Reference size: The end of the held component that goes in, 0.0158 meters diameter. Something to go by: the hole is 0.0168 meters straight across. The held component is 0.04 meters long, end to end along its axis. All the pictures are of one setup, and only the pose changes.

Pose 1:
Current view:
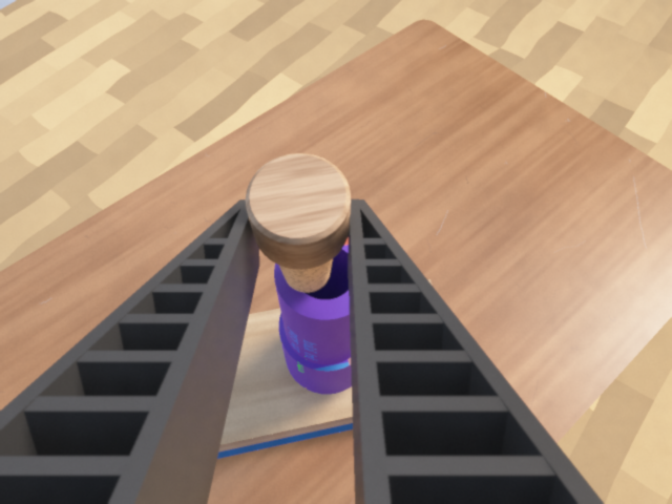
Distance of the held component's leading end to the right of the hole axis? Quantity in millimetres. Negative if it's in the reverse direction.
-5
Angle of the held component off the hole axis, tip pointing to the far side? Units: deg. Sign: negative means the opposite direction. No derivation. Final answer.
2

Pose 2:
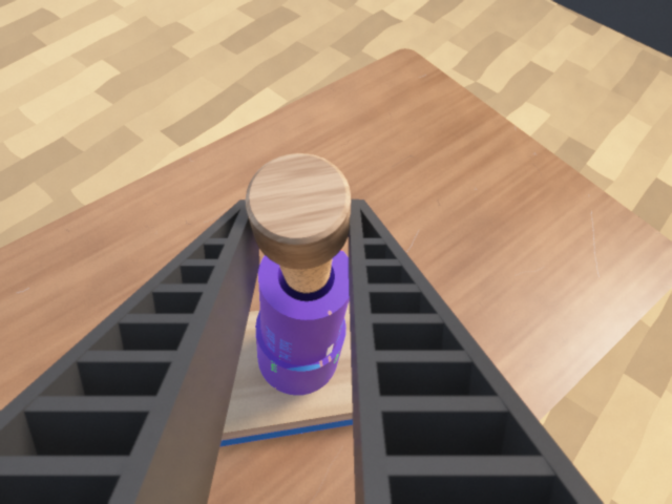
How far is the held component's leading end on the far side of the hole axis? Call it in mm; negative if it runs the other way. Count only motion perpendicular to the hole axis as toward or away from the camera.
-4
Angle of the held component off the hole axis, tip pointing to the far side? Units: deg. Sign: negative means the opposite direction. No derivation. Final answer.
4

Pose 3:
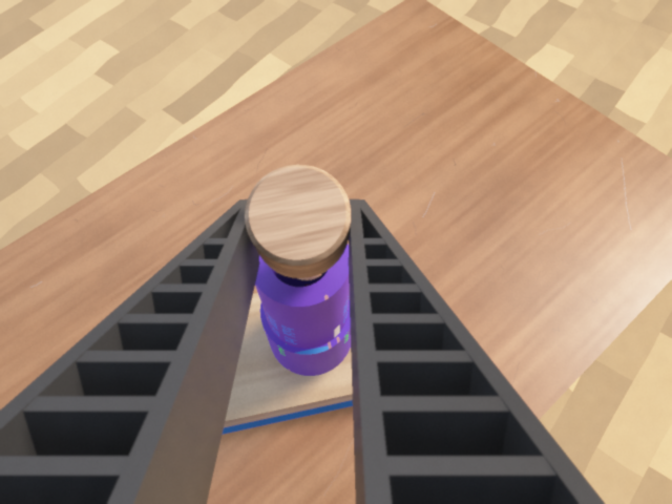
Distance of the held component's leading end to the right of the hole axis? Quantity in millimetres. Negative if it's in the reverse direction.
2
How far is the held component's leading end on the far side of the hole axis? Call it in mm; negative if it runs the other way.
-1
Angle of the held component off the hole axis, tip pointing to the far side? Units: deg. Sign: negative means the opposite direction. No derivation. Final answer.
11

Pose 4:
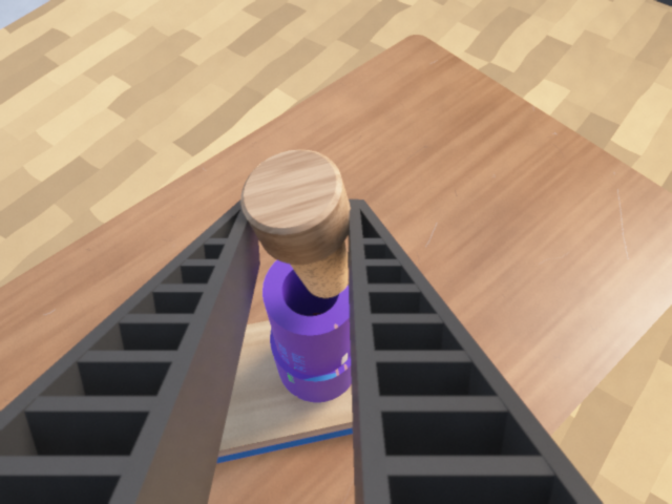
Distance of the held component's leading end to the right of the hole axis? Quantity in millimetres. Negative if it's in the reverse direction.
5
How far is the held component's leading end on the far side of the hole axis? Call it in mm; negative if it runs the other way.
-2
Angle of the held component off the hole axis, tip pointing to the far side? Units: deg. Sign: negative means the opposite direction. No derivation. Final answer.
-4

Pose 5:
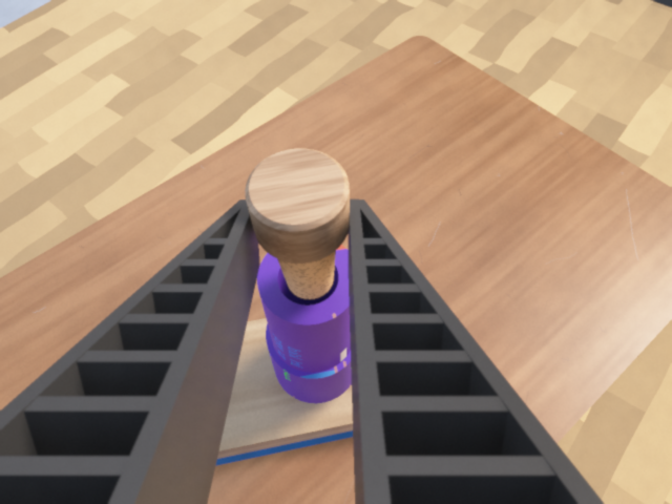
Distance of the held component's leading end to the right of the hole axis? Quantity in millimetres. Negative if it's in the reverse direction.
0
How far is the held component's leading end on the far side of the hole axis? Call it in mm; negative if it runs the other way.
-2
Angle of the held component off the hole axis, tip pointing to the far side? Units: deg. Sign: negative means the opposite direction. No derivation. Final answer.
-3
